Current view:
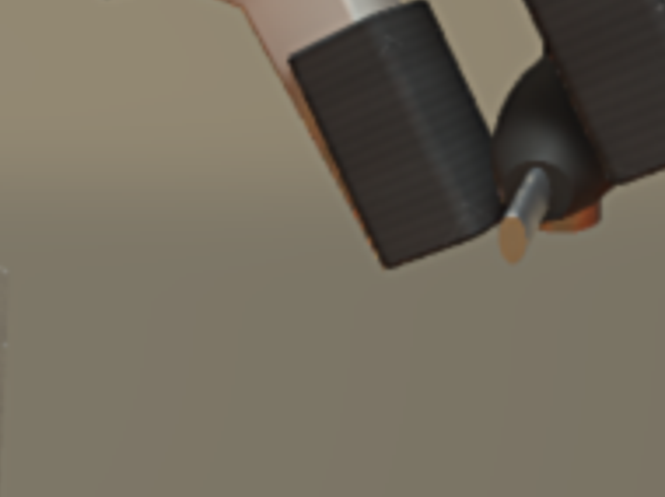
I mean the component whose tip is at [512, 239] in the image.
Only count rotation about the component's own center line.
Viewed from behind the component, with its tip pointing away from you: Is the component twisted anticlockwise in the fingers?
Yes
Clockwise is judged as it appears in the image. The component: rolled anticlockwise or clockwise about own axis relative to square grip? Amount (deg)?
Clockwise, 27 degrees
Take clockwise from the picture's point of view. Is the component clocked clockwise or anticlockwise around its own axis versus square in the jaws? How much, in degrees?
Clockwise, 27 degrees
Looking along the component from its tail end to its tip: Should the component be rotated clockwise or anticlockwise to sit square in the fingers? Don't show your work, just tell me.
Clockwise
